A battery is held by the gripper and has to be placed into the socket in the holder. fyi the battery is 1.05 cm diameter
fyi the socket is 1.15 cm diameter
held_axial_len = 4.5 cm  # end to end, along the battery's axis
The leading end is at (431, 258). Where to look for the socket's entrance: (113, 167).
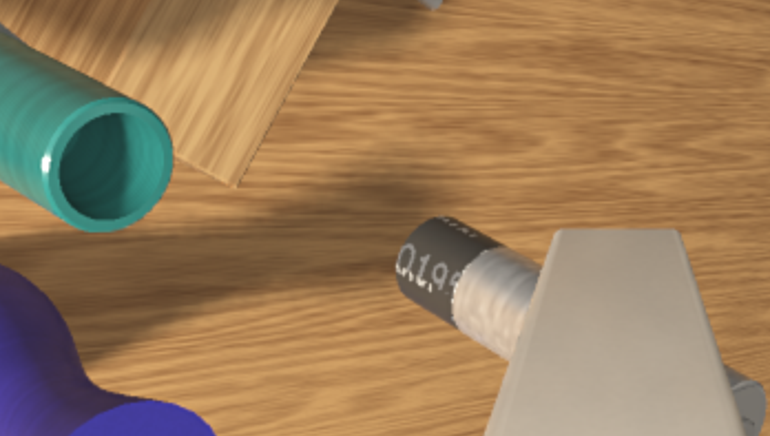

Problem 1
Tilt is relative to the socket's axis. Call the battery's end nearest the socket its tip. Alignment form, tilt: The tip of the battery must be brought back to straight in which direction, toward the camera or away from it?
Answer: The tip must be brought back 3.0° toward the camera.
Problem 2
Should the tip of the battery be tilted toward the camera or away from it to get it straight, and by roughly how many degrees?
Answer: Toward the camera, 3.0°
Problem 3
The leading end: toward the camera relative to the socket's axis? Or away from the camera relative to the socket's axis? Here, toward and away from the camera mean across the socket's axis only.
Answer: Away
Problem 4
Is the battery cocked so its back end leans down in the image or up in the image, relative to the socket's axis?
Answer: Down
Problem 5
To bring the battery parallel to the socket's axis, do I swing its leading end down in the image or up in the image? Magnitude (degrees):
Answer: Down, 2.3°
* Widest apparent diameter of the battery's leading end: 90 px
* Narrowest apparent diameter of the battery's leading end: 63 px
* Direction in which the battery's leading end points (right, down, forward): [-0.72, -0.40, 0.57]
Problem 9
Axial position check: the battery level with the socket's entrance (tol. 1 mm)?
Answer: No
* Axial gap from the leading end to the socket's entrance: 2.08 cm
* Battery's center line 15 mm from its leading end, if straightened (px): (528, 307)
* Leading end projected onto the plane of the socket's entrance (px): (314, 198)
